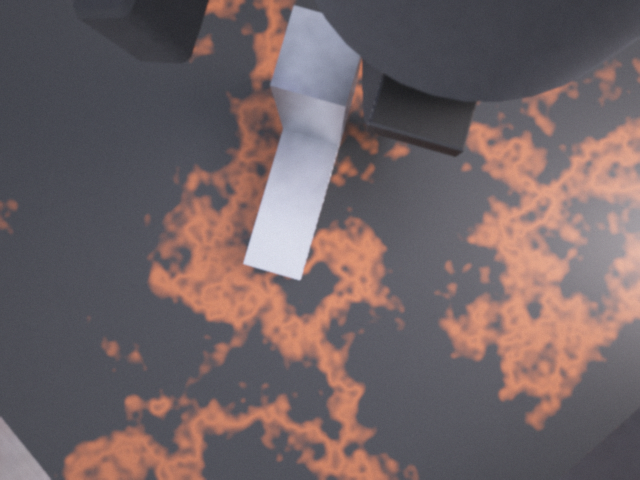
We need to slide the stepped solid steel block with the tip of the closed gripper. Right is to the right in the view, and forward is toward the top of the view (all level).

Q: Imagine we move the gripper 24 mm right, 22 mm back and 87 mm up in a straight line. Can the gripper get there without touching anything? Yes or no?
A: Yes
